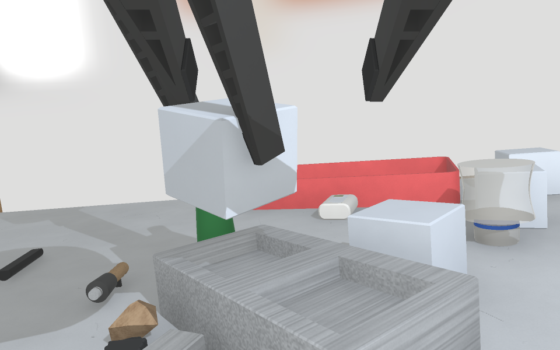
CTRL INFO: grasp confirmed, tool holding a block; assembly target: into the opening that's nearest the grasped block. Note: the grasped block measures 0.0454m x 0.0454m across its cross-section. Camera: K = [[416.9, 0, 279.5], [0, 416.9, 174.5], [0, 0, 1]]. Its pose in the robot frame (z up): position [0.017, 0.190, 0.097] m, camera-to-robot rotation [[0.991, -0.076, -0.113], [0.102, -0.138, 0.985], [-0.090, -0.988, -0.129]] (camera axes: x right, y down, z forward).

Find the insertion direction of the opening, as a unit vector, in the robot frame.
[0.00, 0.00, -1.00]

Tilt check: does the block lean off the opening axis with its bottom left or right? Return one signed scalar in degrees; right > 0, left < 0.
-3

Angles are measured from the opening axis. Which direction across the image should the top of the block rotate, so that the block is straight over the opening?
Left

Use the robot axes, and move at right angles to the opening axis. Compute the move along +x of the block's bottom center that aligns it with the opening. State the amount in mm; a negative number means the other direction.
+2.2

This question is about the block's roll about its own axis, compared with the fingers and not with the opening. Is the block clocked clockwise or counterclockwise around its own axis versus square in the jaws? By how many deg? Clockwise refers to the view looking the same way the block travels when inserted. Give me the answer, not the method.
9 deg counterclockwise

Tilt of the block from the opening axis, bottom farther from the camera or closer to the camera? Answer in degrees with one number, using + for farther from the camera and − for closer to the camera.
+11

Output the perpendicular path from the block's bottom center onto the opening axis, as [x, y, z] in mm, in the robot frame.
[2.2, 1.1, 0.0]

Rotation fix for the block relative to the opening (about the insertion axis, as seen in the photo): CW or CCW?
CW

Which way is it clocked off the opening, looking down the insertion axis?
Counterclockwise
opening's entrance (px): x=242, y=251
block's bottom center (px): x=231, y=194
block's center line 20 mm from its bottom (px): x=230, y=155
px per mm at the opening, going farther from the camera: 0.6
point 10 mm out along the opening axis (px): x=240, y=232
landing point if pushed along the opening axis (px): x=238, y=252
